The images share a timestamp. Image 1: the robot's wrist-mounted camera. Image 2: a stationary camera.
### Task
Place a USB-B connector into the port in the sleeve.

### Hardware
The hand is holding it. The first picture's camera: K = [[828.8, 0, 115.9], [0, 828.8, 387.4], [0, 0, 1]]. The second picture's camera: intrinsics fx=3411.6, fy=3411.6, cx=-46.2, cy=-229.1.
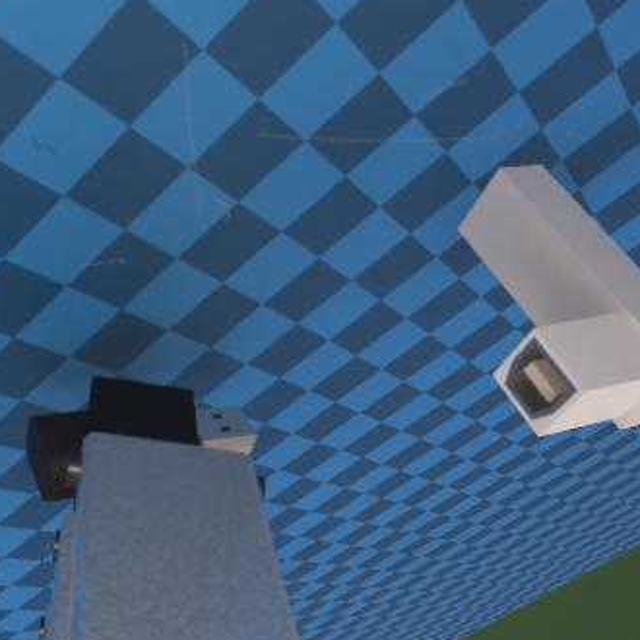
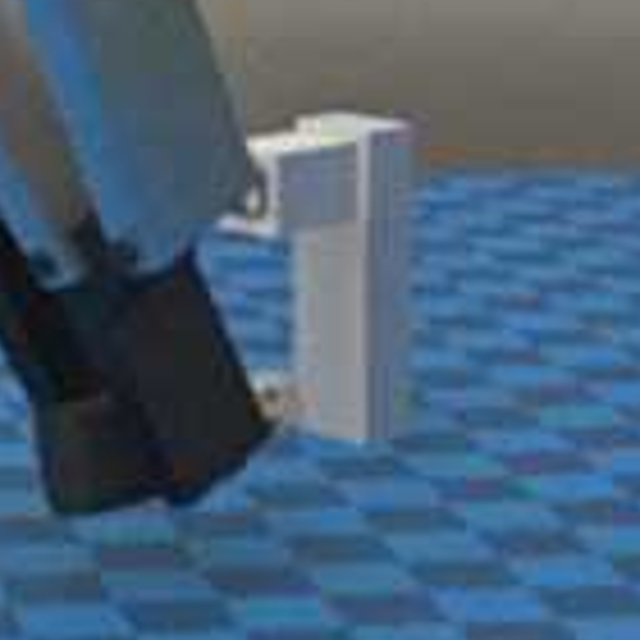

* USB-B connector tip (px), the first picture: [243, 434]
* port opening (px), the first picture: [536, 382]
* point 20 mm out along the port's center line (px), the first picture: [433, 404]
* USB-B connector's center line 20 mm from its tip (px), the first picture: [144, 445]
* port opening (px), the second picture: [248, 189]
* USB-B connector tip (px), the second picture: [284, 400]
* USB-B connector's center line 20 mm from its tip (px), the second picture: [176, 432]
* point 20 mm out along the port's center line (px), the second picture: [152, 205]
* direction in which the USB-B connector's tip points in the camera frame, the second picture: [0.78, -0.10, 0.62]
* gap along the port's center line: 28.9 mm
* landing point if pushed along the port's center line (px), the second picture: [426, 368]
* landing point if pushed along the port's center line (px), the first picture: [369, 408]
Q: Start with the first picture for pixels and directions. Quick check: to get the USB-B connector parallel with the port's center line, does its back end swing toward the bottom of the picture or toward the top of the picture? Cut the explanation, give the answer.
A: down
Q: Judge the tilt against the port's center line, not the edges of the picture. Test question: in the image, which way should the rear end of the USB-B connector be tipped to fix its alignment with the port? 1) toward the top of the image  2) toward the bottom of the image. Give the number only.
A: 2
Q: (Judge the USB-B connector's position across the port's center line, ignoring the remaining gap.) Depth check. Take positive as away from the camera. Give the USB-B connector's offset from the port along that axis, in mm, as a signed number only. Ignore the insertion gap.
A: +40.5
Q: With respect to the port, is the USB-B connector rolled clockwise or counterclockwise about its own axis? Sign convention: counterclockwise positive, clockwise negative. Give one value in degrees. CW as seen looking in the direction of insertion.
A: 13
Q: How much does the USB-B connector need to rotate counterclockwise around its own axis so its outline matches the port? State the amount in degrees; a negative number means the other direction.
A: -13
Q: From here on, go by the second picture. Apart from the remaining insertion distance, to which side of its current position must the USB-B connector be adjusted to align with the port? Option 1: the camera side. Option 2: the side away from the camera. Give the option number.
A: 2
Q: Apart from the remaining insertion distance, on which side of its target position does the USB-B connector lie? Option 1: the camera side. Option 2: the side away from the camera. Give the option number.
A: 1
